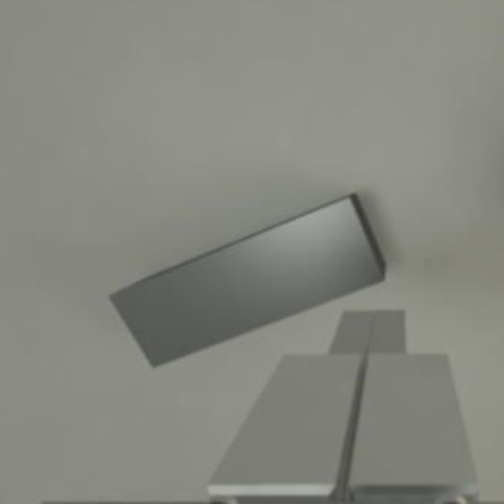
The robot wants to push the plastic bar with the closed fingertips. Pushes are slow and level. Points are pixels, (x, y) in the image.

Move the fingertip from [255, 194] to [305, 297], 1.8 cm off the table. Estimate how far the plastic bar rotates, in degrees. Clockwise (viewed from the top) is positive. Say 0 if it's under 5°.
36
